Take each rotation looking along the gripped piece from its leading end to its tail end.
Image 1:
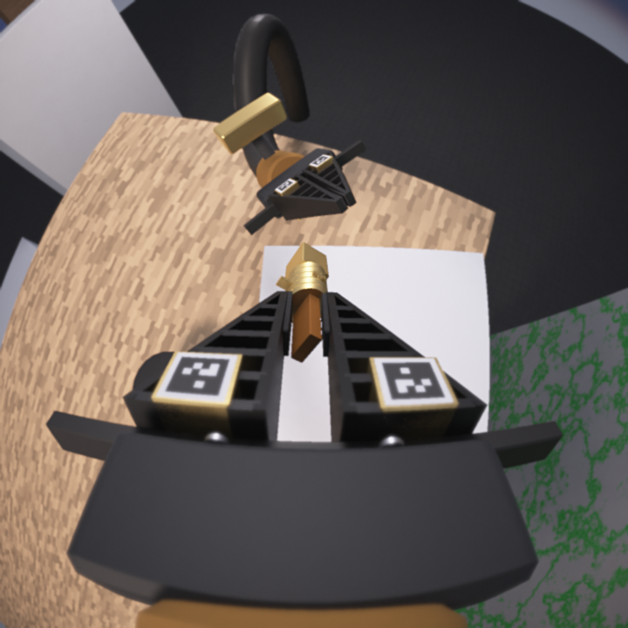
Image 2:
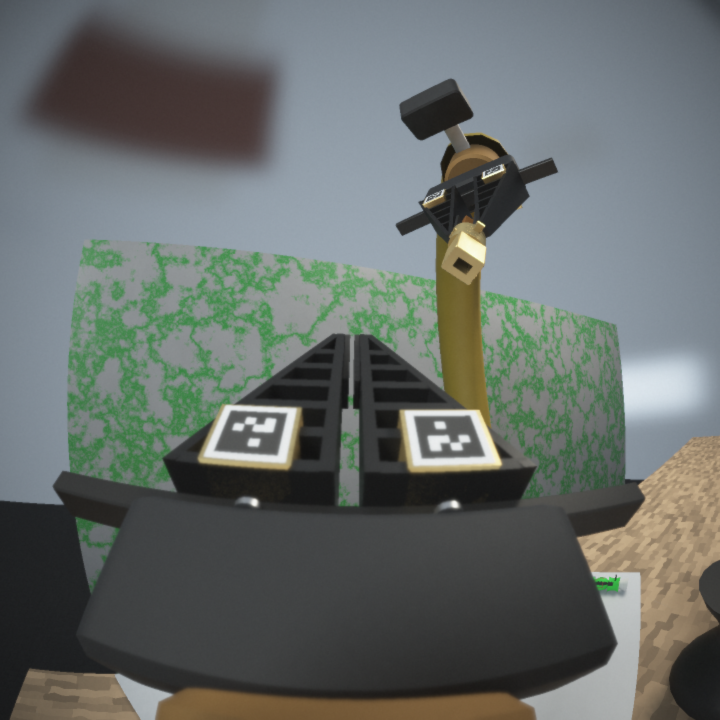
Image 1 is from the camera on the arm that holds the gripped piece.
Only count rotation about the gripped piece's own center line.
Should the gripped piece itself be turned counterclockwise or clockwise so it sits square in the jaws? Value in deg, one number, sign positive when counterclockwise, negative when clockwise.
-31.5
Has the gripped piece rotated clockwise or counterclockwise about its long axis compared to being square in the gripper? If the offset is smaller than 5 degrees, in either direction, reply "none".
Counterclockwise
